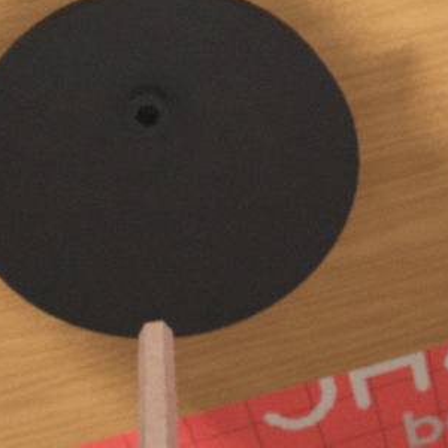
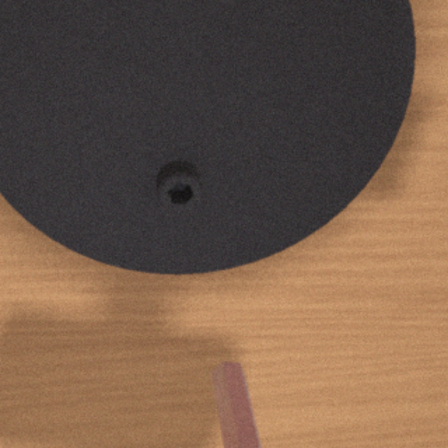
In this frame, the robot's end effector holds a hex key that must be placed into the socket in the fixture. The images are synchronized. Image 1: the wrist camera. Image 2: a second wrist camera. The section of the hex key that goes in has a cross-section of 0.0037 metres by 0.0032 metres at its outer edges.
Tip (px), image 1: (155, 331)
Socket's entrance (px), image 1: (148, 115)
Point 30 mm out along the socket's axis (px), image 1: (149, 220)
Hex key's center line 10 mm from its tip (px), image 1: (157, 410)
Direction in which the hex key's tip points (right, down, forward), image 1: [-0.11, -0.40, 0.91]
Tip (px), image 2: (227, 372)
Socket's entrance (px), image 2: (180, 193)
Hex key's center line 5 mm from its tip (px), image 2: (235, 410)
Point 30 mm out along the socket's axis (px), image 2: (202, 317)
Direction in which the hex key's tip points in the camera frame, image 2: [-0.11, -0.40, 0.91]
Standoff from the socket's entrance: 44.0 mm
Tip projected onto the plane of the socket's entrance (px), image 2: (186, 169)
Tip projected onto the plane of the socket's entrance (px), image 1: (151, 140)
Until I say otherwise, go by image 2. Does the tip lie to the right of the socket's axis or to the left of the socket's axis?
Right
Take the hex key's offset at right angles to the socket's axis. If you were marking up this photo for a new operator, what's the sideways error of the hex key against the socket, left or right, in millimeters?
Right, 1.7 mm
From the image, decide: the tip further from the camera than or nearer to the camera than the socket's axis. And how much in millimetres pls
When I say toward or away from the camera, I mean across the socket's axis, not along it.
4.4 mm nearer
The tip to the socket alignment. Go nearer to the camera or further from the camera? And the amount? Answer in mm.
4.4 mm further
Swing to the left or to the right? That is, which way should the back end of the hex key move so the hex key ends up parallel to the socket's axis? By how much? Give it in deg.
0 deg
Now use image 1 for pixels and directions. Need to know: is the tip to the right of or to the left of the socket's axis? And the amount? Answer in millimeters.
0.5 mm right
